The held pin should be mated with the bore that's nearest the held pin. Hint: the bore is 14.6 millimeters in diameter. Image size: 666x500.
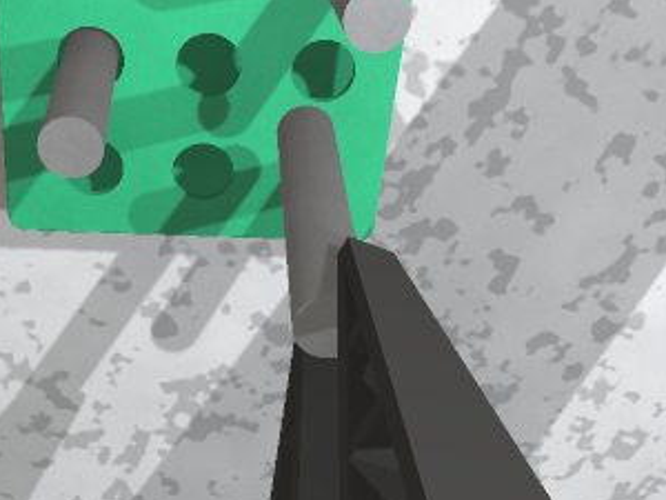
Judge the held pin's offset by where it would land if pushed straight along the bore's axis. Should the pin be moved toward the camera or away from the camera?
toward the camera
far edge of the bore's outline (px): [332, 100]
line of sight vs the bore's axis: 21°
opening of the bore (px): [323, 71]
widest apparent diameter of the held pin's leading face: 58 px
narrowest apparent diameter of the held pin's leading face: 52 px
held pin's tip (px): [305, 132]
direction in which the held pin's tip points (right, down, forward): [-0.02, -0.57, 0.82]
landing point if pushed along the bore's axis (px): [292, 87]
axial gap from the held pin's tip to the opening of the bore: 26.3 mm
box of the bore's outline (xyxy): [291, 39, 355, 102]
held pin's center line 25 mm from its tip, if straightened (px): [321, 185]
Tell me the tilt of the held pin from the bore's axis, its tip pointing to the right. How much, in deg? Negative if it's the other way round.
4
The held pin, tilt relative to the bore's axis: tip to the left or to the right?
right
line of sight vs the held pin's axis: 25°
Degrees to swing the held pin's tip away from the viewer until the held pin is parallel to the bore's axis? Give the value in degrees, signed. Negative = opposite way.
1
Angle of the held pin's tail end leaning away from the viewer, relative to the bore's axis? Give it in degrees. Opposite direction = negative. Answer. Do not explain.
1
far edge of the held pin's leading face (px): [314, 156]
